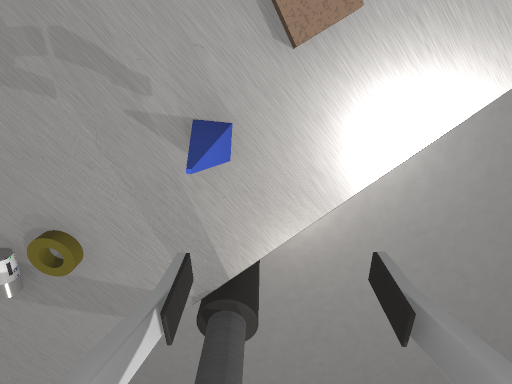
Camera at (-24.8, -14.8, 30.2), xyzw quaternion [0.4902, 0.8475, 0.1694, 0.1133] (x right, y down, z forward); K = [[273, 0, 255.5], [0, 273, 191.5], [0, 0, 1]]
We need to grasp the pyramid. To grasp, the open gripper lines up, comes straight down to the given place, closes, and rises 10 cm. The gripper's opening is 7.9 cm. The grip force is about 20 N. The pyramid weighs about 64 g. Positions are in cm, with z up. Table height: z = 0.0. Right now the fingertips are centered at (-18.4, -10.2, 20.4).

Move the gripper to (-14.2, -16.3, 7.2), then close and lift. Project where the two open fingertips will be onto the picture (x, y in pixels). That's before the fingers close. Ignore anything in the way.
(146, 176) and (232, 175)

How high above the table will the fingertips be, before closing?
7.2 cm

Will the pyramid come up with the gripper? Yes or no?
No
